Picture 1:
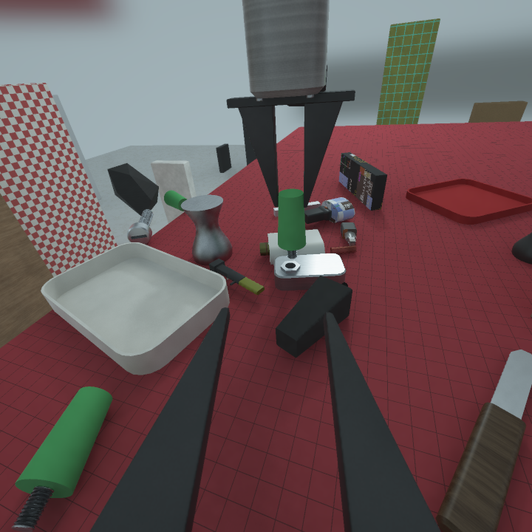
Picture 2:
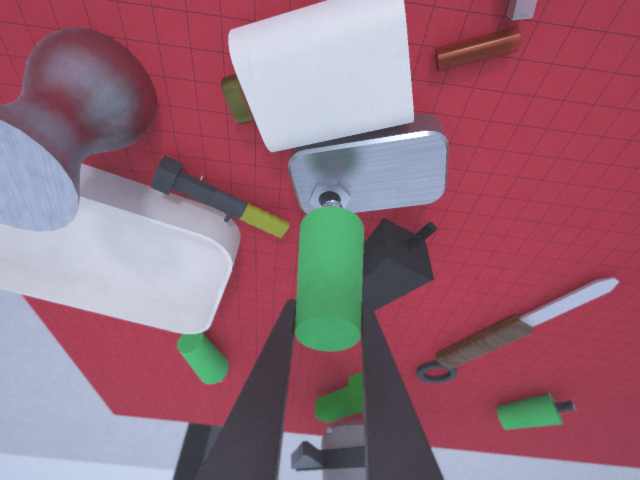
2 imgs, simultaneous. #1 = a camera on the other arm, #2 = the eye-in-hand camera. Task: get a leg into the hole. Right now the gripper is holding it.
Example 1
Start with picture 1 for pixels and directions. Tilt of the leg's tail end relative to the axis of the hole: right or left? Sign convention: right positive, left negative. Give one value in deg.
0

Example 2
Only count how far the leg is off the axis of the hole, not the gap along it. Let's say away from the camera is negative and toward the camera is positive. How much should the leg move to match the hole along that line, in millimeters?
+3 mm

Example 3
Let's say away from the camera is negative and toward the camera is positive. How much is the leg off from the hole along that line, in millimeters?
-3 mm
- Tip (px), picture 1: (292, 256)
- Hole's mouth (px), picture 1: (290, 265)
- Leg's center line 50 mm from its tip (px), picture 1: (291, 210)
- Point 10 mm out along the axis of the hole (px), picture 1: (290, 257)
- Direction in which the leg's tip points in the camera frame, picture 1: [0.07, 0.82, 0.57]
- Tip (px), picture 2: (332, 208)
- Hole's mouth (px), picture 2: (329, 200)
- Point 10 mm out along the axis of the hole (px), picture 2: (329, 213)
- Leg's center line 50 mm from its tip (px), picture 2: (329, 295)
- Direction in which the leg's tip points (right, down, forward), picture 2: [0.06, -0.71, 0.70]
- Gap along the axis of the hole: 9 mm
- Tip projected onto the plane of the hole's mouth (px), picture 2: (333, 195)
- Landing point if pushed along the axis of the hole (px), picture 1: (292, 264)
